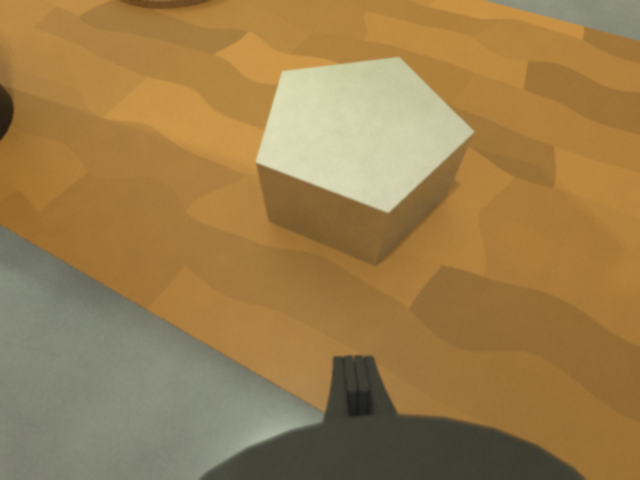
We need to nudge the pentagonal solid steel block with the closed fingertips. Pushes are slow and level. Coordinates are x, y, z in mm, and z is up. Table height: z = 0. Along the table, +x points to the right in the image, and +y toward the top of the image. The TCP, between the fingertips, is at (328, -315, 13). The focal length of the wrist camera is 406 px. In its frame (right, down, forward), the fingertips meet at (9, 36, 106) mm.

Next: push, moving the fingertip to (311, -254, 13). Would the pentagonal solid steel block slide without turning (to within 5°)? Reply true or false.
false

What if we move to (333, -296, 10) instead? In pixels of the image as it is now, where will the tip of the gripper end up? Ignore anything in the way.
(365, 308)

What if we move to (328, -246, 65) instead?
(353, 24)
